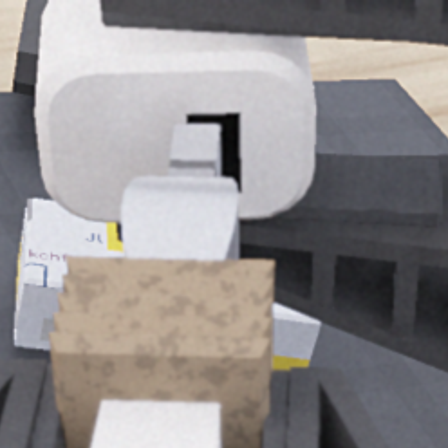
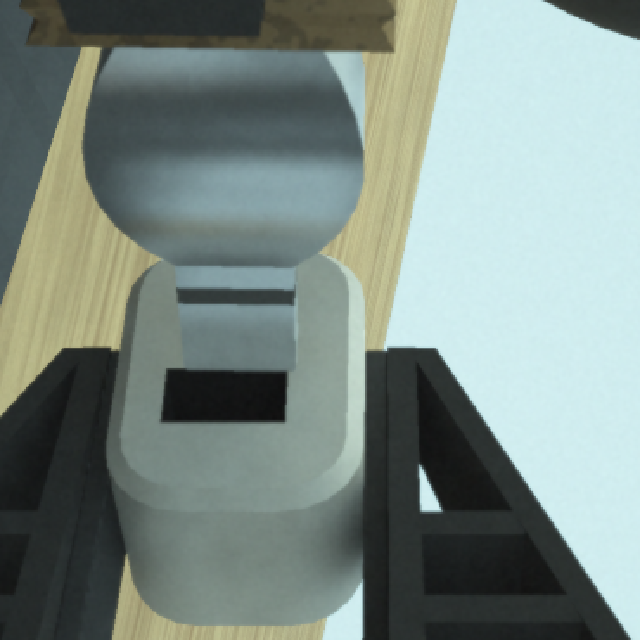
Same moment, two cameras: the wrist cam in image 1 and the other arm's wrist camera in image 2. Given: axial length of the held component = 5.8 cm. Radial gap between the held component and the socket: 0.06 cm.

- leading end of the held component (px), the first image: [198, 160]
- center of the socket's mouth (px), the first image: [214, 154]
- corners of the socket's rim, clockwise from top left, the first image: [185, 113], [241, 112], [241, 193], [188, 194]
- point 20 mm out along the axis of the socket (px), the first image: [222, 284]
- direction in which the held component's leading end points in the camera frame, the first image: [0.03, -0.69, 0.72]
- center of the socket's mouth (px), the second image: [225, 395]
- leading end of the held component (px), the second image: [242, 352]
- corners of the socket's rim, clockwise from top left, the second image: [166, 368], [288, 368], [285, 422], [159, 422]
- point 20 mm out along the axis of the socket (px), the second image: [200, 186]
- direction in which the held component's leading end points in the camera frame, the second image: [-0.02, 0.70, 0.71]
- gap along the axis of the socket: 3 mm
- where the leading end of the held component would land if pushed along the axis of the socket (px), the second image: [244, 379]
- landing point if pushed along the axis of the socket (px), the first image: [197, 142]
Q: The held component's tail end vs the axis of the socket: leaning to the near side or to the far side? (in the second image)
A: far side
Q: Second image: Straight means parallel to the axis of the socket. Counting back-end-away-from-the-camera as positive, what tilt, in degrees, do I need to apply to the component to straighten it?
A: -5 degrees
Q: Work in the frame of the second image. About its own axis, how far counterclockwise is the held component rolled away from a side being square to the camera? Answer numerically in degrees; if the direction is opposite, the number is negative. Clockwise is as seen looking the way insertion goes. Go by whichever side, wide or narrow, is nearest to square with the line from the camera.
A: -6
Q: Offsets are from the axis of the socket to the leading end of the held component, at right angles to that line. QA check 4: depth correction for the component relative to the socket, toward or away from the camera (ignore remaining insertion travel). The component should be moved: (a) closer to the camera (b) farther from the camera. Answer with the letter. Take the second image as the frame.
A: a
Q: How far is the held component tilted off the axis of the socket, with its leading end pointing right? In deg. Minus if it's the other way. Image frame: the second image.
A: -2
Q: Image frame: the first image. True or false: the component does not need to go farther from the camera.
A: False
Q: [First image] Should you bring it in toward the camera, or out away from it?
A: Out away from it
